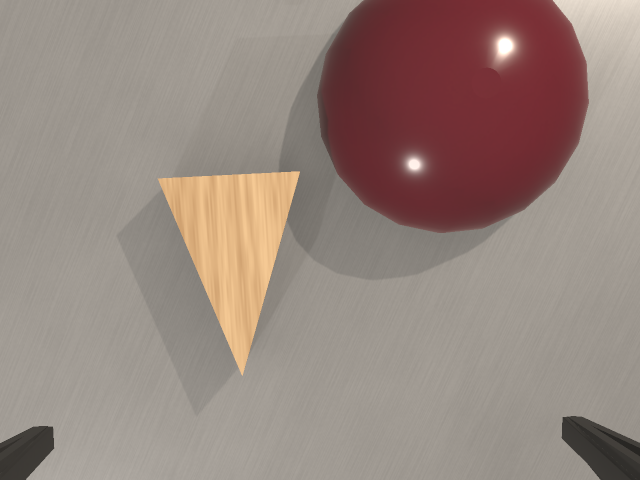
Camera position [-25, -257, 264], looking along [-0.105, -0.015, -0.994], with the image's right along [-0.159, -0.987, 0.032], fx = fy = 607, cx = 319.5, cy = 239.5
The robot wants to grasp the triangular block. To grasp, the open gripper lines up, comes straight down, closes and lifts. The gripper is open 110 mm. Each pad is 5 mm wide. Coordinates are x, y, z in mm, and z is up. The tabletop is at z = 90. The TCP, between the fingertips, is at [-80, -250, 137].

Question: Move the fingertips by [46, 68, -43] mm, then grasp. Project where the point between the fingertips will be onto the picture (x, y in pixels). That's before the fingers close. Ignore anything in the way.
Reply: [39, 249]

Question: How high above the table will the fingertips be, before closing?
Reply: 4 mm

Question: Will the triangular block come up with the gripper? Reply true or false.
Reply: false
